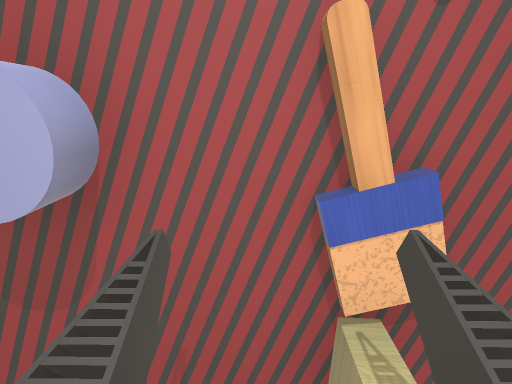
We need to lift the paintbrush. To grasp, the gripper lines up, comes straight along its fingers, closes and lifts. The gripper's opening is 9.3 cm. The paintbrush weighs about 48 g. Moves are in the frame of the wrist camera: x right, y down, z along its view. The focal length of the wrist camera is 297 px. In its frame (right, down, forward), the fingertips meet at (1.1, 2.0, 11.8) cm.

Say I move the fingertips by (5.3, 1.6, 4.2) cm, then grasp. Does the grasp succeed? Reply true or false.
true

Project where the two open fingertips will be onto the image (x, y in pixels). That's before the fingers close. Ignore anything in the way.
(289, 257) and (463, 258)

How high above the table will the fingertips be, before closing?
1.1 cm

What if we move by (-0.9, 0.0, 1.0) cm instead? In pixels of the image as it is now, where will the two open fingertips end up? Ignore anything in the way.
(153, 237) and (370, 238)

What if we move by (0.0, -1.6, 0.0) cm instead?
(167, 201) and (402, 201)
